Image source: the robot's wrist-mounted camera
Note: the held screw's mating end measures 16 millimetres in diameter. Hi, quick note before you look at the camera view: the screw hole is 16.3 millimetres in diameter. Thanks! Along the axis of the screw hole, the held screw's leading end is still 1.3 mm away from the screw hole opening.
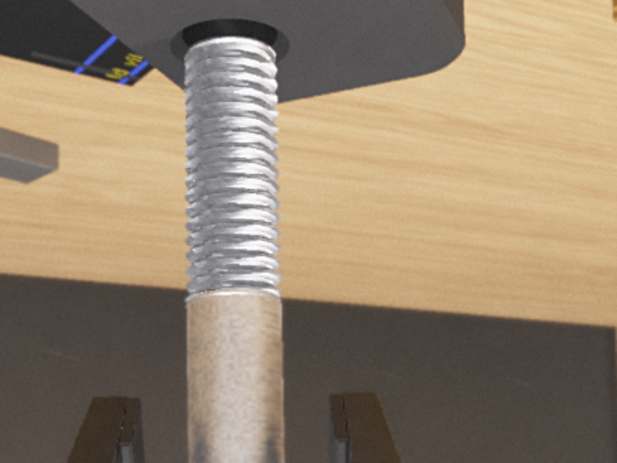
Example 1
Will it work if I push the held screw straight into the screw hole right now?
Yes. It's lined up and straight, so guide it straight in.
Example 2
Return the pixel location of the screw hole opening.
(230, 47)
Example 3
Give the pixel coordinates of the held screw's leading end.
(230, 54)
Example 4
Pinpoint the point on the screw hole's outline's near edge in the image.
(229, 24)
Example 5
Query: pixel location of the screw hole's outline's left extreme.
(181, 47)
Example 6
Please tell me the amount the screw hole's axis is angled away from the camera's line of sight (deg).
64.4
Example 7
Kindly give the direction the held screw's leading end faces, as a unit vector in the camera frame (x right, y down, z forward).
[-0.02, -0.99, 0.12]
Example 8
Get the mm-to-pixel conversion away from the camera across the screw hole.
2.7
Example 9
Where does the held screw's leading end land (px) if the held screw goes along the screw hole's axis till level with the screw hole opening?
(230, 47)
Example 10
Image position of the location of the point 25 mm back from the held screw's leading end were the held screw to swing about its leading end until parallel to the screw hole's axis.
(232, 198)
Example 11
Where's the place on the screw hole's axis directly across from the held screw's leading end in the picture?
(230, 54)
